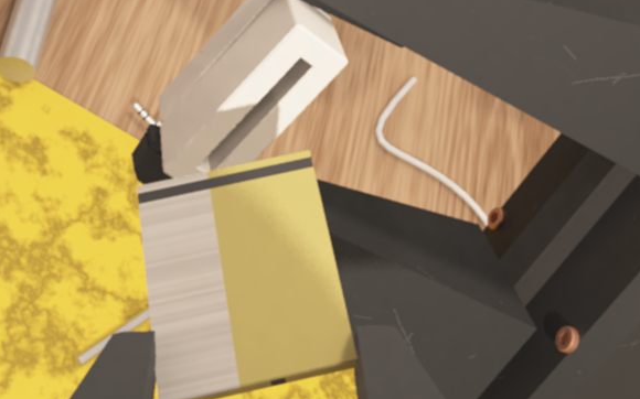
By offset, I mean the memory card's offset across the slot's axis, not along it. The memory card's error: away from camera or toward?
Toward the camera.
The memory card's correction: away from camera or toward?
Away from the camera.
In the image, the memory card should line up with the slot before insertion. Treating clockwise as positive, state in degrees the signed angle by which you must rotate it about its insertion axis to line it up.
-39°
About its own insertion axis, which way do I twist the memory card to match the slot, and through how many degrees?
Counterclockwise, through 39 degrees.
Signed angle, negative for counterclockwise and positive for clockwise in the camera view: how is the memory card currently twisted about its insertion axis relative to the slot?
39°
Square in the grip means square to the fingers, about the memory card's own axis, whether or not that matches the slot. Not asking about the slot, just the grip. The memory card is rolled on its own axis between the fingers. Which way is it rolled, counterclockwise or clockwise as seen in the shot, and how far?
Counterclockwise, 8°
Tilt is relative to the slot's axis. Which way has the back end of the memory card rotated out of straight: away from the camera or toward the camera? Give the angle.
Away from the camera, 21°
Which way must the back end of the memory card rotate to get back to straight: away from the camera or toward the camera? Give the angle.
Toward the camera, 21°
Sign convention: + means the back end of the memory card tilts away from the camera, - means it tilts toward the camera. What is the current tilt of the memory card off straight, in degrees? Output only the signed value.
+21
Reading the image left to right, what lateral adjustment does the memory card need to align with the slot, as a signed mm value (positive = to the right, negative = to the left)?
+6 mm
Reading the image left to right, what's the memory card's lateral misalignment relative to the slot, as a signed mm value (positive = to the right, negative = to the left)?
-6 mm
